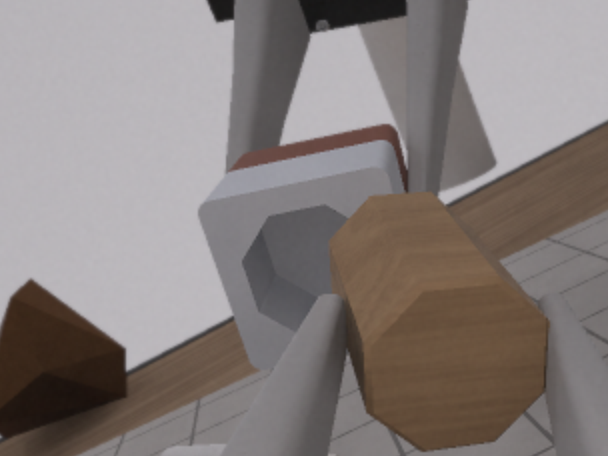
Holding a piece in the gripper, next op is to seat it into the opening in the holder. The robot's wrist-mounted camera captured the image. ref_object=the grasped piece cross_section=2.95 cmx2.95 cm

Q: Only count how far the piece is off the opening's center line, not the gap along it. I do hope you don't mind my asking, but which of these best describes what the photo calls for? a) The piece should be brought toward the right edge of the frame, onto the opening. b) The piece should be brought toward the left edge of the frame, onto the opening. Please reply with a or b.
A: b

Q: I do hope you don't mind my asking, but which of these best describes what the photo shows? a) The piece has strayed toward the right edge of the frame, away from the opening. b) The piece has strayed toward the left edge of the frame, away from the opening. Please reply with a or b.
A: a

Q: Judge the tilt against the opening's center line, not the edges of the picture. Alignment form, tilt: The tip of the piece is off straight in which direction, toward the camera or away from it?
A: The tip is off straight by 5° away from the camera.

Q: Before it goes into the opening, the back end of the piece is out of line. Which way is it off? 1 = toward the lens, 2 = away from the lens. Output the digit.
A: 1

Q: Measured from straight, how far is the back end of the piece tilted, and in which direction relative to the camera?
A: 5°, toward the camera

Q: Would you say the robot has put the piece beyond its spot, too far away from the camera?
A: No

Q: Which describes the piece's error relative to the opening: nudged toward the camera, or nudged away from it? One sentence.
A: It's nudged toward the camera.

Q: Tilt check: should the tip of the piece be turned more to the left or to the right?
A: right

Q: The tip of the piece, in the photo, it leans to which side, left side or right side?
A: left

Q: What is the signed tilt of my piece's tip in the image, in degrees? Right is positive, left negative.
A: -13°
